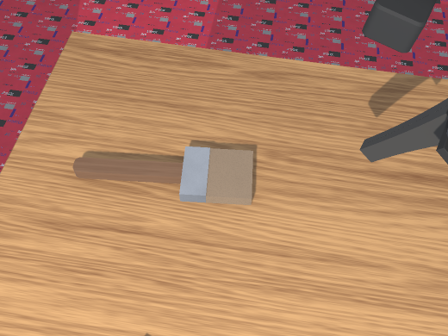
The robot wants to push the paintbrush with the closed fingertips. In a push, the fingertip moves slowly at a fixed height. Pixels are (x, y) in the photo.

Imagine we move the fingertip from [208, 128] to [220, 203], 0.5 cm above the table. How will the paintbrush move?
It slides, and turns clockwise by about 40° (seen from above).
